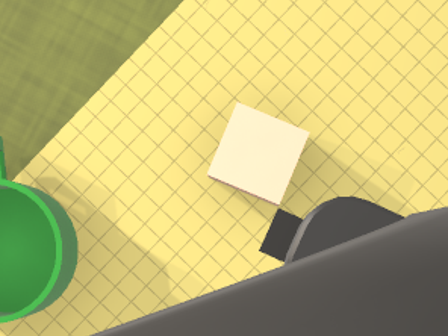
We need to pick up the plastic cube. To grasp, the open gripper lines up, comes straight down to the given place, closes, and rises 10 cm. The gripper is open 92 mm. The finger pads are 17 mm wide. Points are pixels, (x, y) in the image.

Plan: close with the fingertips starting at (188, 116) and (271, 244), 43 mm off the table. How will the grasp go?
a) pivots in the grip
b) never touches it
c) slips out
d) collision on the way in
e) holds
c
